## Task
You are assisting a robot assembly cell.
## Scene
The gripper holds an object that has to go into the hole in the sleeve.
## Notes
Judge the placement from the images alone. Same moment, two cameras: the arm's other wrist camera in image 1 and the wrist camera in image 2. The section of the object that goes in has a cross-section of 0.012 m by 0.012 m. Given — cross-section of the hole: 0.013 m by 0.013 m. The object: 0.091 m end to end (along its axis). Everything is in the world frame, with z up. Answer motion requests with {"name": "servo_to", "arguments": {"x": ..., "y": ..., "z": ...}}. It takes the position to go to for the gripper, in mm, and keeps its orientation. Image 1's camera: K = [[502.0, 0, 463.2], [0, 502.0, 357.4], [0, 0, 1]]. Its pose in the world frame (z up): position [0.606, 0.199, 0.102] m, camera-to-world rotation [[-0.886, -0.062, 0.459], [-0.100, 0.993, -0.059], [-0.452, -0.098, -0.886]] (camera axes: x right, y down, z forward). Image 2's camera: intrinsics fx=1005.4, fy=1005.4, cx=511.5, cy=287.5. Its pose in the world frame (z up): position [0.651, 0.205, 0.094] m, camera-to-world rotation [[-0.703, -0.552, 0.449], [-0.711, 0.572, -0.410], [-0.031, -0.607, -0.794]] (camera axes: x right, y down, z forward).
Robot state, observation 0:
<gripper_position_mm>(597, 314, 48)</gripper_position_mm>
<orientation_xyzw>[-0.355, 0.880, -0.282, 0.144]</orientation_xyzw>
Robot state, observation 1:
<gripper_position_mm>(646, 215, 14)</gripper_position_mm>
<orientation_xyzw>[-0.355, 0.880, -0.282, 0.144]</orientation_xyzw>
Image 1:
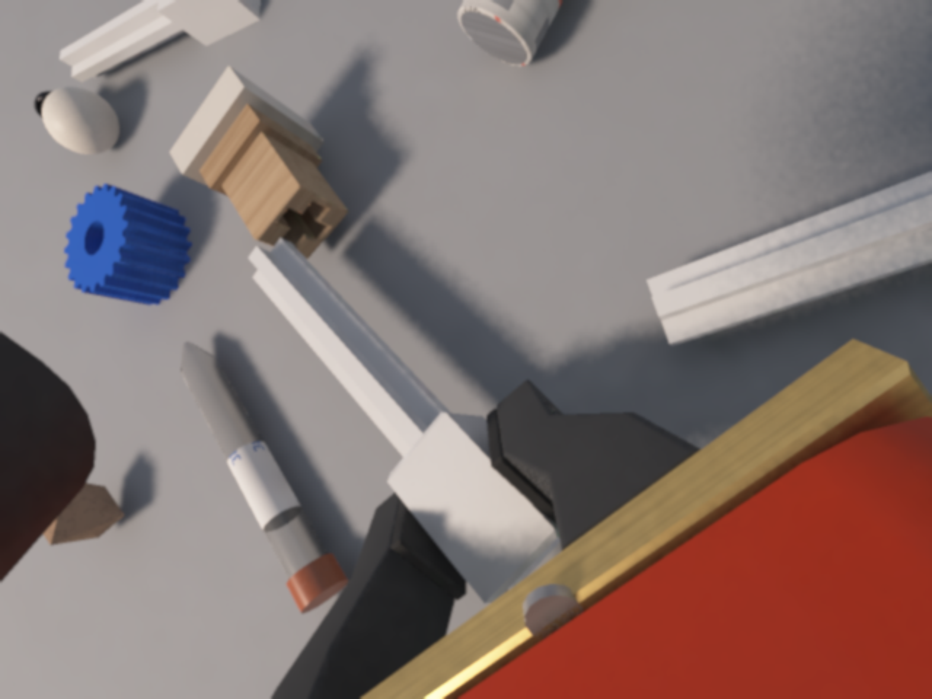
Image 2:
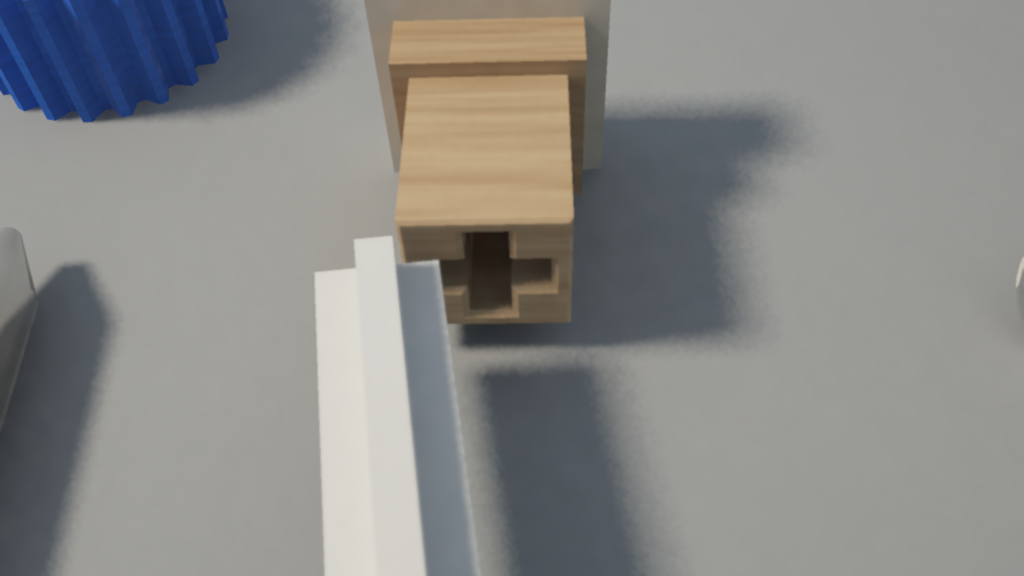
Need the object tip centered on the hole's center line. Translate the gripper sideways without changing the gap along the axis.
{"name": "servo_to", "arguments": {"x": 639, "y": 208, "z": 11}}

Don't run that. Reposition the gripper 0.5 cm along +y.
{"name": "servo_to", "arguments": {"x": 646, "y": 220, "z": 14}}

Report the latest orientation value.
[-0.355, 0.880, -0.282, 0.144]

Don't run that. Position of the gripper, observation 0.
(597, 314, 48)
